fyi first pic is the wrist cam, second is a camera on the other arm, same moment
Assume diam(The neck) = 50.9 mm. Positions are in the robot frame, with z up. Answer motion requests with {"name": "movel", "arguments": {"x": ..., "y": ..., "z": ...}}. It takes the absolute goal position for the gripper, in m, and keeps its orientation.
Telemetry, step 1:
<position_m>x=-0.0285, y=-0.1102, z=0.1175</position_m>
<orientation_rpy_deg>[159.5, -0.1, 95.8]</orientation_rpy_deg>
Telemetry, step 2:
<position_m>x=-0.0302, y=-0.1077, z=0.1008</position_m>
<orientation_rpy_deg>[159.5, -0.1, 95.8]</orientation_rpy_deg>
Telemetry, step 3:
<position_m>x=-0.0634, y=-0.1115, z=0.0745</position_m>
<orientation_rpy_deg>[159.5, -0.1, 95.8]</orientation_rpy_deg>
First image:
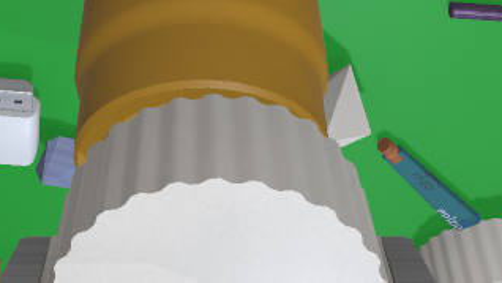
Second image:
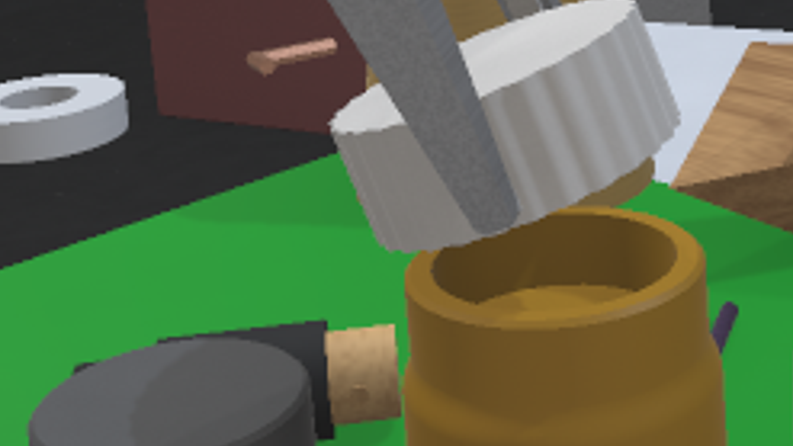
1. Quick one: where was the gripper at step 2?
x=-0.0302, y=-0.1077, z=0.1008
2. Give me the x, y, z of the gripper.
x=-0.0634, y=-0.1115, z=0.0745
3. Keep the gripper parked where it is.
{"name": "movel", "arguments": {"x": -0.0634, "y": -0.1115, "z": 0.0745}}
